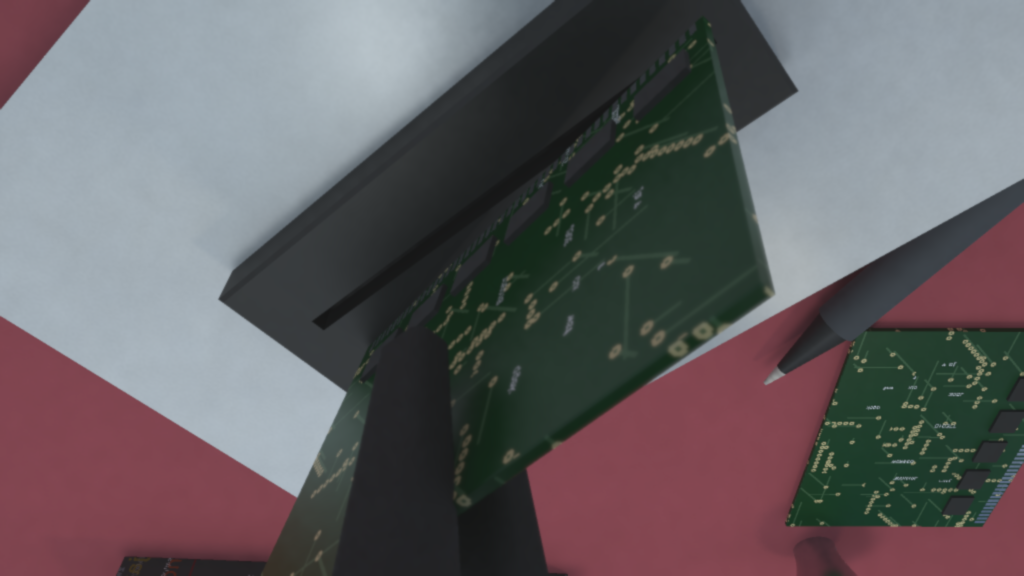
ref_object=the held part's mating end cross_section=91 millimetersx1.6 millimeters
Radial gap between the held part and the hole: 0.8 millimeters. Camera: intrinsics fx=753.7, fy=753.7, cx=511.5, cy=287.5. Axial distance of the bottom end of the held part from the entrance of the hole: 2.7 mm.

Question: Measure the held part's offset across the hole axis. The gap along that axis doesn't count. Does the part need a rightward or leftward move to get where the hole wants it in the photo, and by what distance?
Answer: Leftward, 4 mm

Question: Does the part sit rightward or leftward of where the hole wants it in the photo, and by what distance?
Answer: Rightward, 4 mm
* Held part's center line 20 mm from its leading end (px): (490, 275)

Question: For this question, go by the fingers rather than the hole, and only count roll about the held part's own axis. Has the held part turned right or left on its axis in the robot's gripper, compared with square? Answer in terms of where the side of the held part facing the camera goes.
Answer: Left
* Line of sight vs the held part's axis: 31°
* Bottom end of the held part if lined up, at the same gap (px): (487, 208)
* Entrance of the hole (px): (488, 200)

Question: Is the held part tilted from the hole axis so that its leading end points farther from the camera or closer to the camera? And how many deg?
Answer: 2° farther

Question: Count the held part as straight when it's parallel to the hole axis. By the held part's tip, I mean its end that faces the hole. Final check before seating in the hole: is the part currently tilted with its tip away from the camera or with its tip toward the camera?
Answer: It is tilted with its tip 2° away from the camera.
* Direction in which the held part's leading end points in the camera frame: [0.14, -0.57, 0.81]
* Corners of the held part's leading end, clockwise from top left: (374, 340), (690, 26), (698, 33), (380, 345)
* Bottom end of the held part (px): (509, 212)

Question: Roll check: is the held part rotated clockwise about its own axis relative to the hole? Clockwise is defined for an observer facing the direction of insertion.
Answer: No

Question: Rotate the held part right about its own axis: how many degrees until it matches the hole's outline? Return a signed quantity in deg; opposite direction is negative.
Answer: 10

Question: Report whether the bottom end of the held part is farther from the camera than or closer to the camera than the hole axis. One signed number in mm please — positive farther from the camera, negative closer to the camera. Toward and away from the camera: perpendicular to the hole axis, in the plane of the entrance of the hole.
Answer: 1

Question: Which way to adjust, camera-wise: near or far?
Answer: Near.
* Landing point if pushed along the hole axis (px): (509, 204)
